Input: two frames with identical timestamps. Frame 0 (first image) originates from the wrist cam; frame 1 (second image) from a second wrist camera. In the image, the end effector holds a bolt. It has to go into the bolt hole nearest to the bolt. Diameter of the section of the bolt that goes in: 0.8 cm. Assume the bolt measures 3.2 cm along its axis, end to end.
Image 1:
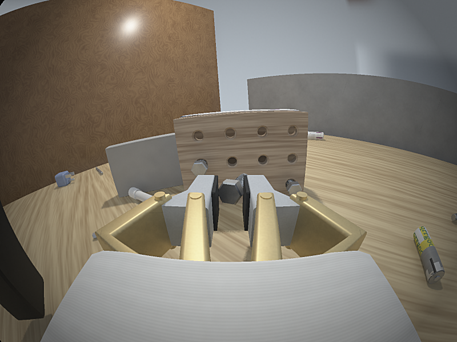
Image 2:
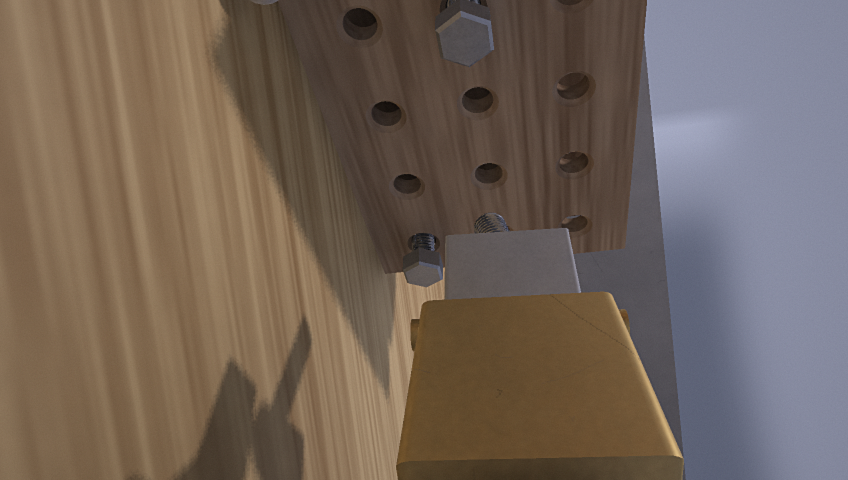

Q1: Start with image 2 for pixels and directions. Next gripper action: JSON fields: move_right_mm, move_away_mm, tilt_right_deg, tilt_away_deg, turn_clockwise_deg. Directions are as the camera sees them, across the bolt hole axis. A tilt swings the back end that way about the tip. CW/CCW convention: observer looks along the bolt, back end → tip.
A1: {"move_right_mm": -0.8, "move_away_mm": -8.2, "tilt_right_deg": -8, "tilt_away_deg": 19, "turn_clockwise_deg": 0}
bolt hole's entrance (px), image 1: (232, 162)
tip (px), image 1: (244, 178)
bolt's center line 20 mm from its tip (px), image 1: (235, 187)
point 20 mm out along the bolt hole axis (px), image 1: (232, 170)
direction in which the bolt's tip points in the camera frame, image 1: [0.33, -0.22, 0.92]
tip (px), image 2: (489, 226)
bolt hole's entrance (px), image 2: (477, 103)
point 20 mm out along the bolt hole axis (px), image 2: (481, 151)
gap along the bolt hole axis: 38 mm
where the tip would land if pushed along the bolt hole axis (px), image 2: (482, 126)
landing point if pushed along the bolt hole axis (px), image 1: (241, 161)
